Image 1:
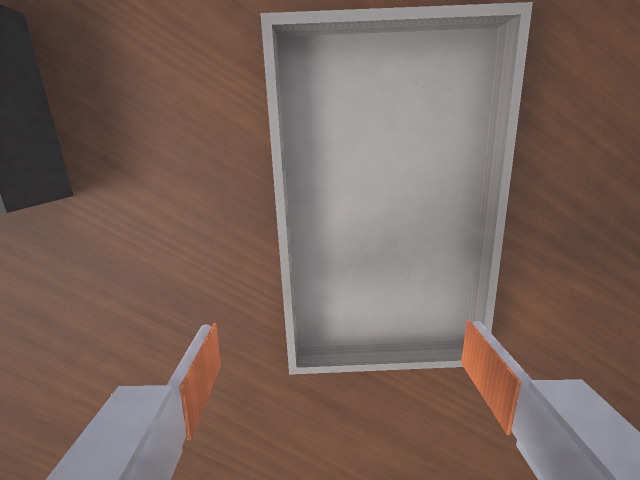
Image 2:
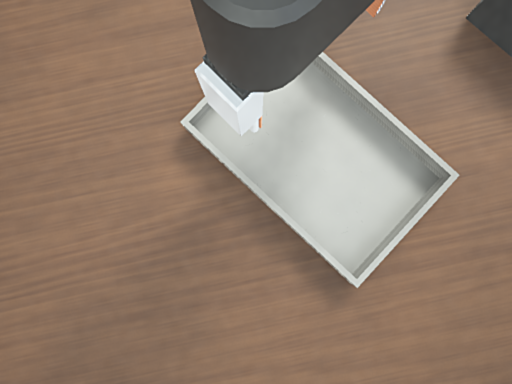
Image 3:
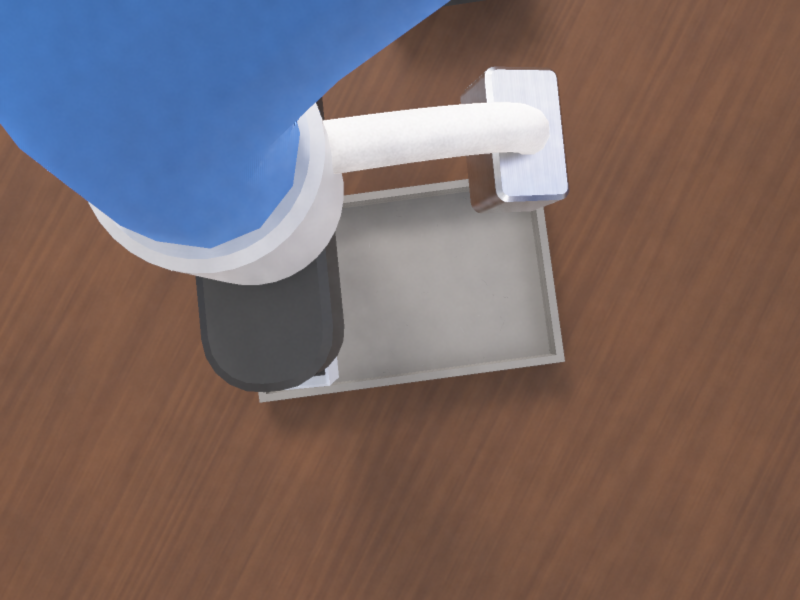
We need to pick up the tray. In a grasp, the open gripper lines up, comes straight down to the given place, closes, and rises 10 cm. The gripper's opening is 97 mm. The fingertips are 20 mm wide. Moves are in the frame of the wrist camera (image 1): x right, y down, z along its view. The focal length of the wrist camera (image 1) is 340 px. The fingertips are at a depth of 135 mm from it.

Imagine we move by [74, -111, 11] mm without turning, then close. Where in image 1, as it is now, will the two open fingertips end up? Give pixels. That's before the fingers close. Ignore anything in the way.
[399, 77] and [624, 76]

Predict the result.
It's held firmly, and lifts cleanly.

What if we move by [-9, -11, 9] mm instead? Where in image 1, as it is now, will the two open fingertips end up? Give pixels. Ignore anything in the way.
[203, 311] and [432, 308]

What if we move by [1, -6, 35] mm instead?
[242, 310] and [436, 308]

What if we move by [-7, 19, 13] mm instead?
[210, 378] and [433, 375]

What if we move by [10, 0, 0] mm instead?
[243, 344] and [488, 341]

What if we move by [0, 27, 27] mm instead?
[235, 385] and [439, 382]

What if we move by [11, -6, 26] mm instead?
[257, 314] and [463, 312]

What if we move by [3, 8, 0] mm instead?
[226, 364] and [471, 360]

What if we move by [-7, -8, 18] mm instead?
[215, 313] and [431, 310]
